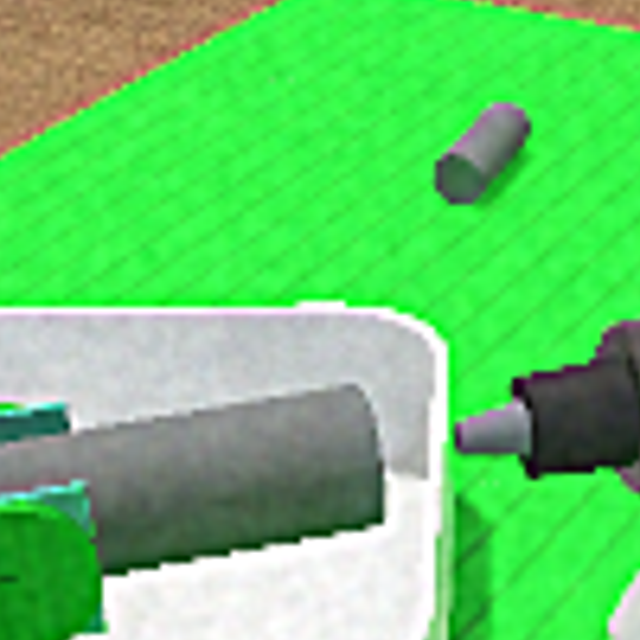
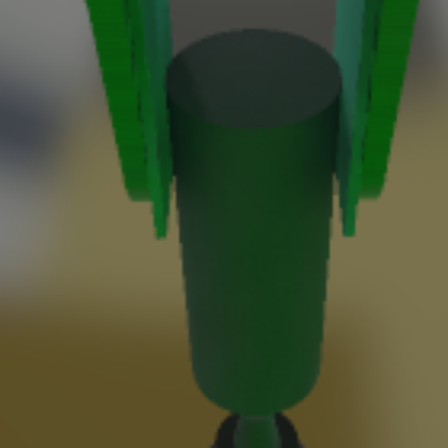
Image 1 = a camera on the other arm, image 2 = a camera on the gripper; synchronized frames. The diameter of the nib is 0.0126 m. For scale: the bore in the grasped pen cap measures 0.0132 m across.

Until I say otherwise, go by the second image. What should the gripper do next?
It's lined up and straight, so push it straight on.

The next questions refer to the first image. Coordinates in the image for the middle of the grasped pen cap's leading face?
[369, 455]

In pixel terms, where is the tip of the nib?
[457, 439]

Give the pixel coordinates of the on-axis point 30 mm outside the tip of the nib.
[184, 488]

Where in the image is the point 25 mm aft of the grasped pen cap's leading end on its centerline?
[139, 496]

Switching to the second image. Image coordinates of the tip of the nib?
[256, 409]

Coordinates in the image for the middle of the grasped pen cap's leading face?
[256, 362]

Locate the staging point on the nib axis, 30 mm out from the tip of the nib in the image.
[255, 245]

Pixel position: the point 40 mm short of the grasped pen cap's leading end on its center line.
[253, 87]

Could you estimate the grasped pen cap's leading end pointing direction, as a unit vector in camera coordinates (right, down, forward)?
[0.01, 0.73, 0.69]

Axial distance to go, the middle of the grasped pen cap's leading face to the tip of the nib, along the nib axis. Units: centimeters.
0.98 cm

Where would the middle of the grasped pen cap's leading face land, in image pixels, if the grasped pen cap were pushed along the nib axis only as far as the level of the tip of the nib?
[256, 409]

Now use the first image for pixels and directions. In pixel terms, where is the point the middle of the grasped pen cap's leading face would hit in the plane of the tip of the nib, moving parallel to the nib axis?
[457, 439]
